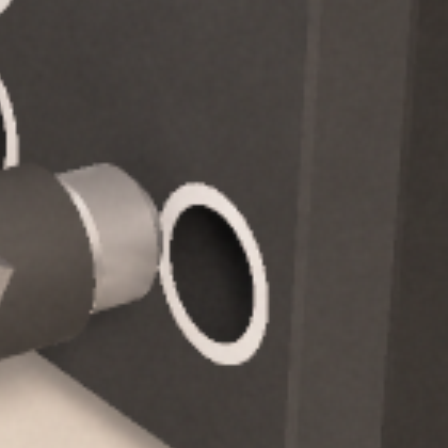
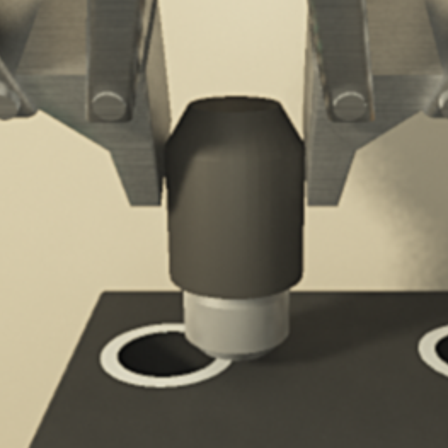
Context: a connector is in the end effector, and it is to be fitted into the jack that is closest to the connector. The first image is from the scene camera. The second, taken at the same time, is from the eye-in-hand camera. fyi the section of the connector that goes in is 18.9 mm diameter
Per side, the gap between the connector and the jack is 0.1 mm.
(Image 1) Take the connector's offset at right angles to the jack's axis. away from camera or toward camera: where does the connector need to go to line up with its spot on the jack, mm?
toward camera, 9.9 mm

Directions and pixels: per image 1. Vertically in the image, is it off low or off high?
High

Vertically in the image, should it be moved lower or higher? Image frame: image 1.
Lower

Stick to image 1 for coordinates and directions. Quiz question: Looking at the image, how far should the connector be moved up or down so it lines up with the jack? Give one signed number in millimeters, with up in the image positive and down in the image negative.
-8.8 mm
